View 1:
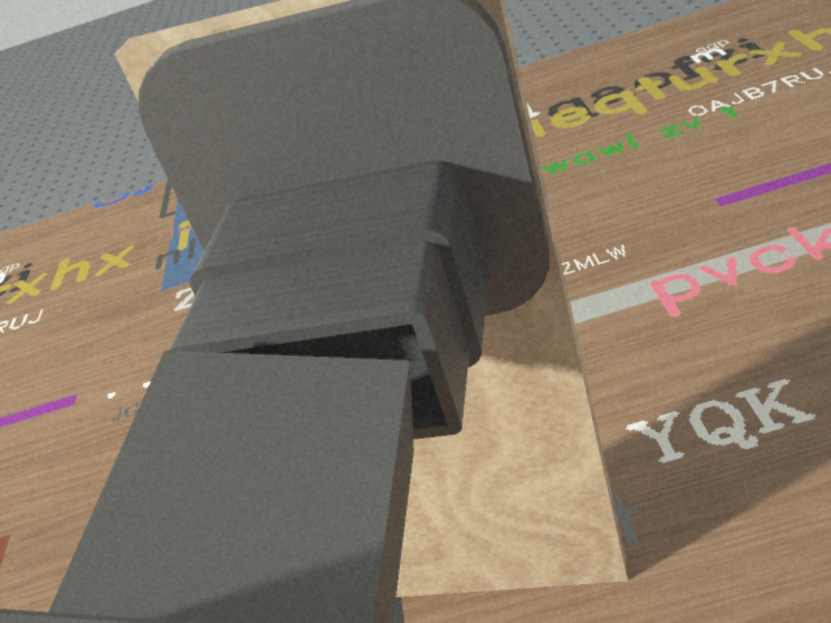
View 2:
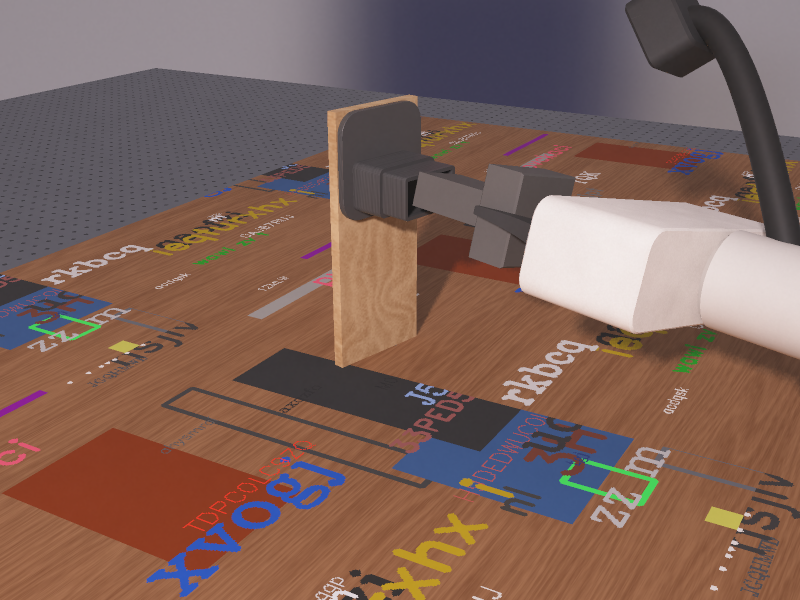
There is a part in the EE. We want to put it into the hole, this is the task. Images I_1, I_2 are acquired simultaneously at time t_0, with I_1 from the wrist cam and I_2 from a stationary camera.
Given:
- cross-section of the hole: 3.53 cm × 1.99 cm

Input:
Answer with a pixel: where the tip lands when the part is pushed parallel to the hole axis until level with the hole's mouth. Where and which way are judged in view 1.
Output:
(301,376)
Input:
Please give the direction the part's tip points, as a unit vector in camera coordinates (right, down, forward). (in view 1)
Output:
[0.09, -0.65, 0.76]
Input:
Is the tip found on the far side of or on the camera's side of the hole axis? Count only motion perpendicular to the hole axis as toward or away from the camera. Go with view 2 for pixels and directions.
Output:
camera's side
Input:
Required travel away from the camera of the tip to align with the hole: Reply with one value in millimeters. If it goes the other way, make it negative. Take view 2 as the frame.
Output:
2
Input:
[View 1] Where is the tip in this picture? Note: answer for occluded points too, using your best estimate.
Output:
(295,396)
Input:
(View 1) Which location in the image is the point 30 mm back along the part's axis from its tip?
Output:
(246,579)
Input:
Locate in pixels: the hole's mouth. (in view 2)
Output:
(430,193)
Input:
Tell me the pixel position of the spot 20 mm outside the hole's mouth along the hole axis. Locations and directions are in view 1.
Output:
(286,496)
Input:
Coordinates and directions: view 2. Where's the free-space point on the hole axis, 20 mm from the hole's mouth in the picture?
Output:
(458,200)
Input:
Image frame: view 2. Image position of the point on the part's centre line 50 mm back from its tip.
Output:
(507,211)
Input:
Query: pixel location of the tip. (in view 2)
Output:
(434,189)
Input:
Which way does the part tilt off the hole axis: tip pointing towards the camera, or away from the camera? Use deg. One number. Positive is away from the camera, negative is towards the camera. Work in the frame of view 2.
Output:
-1.2
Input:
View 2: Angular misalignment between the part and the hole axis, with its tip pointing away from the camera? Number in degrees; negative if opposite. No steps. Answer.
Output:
-1.2
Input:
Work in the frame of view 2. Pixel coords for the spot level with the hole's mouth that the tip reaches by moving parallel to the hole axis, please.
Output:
(429,187)
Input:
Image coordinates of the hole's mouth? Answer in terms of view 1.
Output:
(316,392)
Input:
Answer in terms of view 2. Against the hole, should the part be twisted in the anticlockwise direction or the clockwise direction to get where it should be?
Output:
anticlockwise
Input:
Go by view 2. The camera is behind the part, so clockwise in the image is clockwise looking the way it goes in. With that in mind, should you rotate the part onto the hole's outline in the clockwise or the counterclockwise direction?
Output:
Rotate it in the counterclockwise direction.
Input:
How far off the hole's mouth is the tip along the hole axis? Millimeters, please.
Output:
4 mm
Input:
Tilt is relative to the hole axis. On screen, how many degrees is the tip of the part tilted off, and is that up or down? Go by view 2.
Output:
2.1°, up
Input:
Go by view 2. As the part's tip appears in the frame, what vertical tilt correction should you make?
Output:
Tip tilted down
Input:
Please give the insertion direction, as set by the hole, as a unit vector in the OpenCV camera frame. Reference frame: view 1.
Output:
[0.11, -0.62, 0.78]
